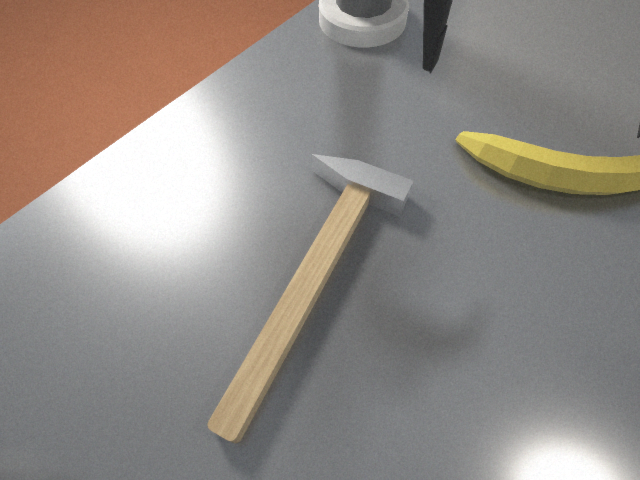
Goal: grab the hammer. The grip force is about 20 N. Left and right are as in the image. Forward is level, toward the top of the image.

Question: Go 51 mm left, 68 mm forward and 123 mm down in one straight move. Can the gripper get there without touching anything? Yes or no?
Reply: No
